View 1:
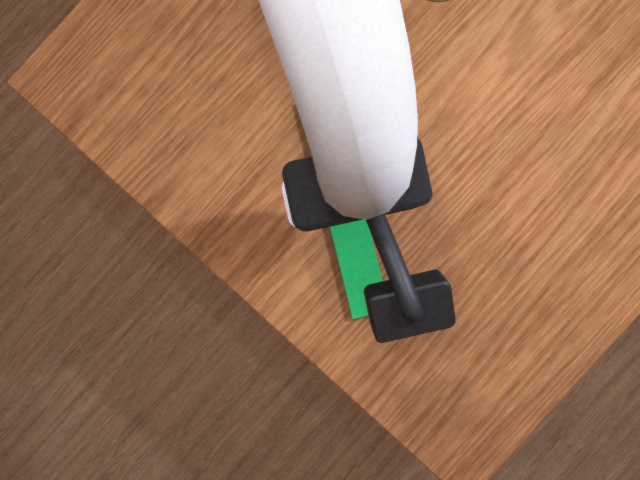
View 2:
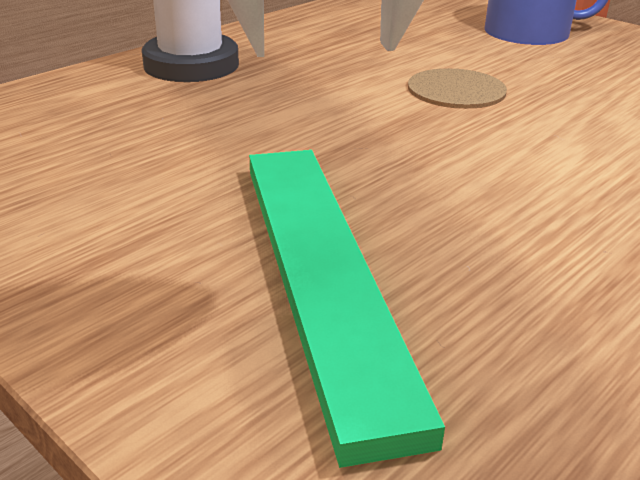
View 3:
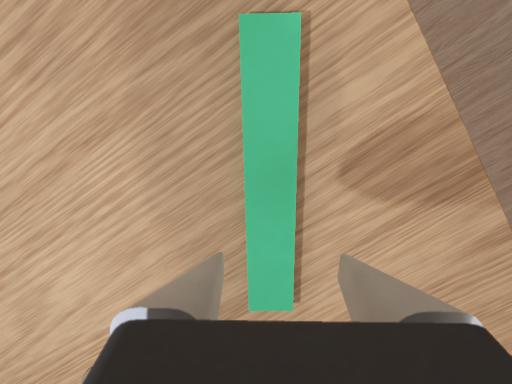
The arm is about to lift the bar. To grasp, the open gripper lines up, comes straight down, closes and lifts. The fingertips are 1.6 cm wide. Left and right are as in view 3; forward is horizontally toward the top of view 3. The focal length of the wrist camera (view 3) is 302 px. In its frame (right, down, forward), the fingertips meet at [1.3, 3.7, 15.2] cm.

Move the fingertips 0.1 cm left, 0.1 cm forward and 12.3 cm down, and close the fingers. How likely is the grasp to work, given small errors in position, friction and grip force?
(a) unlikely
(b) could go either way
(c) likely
c

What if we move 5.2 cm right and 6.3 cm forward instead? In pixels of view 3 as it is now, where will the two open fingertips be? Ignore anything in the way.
[339, 139] and [473, 141]

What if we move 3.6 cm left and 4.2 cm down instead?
[174, 228] and [265, 229]

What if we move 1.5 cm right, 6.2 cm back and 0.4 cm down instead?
[253, 351] and [352, 353]

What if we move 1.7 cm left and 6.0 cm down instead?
[208, 215] and [291, 216]

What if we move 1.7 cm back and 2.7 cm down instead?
[229, 264] and [324, 265]

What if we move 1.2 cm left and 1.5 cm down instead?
[204, 250] and [309, 251]
